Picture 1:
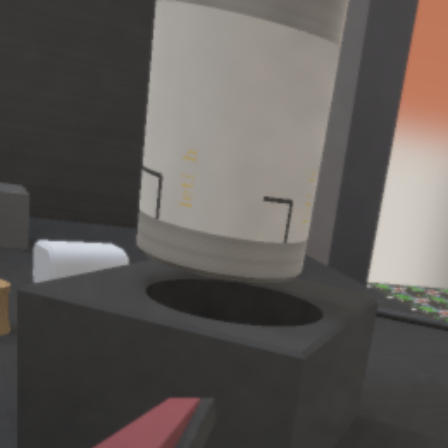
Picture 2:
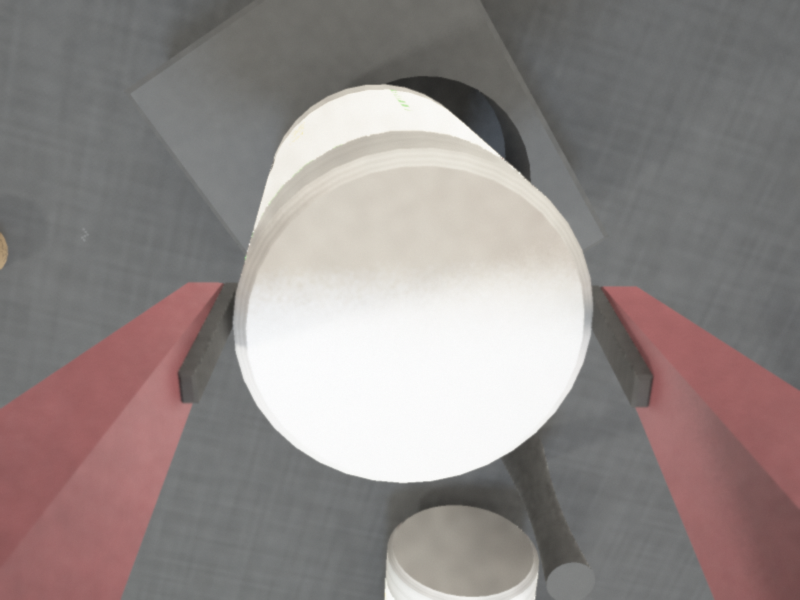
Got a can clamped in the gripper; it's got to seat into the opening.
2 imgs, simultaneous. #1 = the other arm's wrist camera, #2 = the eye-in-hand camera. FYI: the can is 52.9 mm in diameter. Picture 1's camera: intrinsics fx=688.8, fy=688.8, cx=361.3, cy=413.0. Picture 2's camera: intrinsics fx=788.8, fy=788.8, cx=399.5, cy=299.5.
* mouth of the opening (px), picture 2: [423, 188]
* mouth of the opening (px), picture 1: [236, 300]
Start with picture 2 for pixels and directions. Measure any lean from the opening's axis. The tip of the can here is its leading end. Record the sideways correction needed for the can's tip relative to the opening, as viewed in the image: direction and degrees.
Right, 2.2°
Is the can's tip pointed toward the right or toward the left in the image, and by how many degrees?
Toward the left, 2.2°
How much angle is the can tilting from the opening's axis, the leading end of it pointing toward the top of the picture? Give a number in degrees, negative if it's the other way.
+0.1
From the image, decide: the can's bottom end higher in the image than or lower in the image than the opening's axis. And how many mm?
higher, 1 mm
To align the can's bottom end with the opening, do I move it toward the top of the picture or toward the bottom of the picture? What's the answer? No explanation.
down
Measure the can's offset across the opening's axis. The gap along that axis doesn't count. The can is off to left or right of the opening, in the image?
Left
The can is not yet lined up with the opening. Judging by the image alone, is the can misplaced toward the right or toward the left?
Toward the left
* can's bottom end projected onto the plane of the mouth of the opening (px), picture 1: [217, 291]
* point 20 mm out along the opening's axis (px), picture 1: [244, 238]
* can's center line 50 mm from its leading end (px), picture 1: [241, 96]
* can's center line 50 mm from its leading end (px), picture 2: [395, 257]
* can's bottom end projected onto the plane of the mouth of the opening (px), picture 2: [376, 185]
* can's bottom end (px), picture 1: [220, 261]
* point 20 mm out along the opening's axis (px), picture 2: [430, 207]
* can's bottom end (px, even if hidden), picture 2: [377, 194]
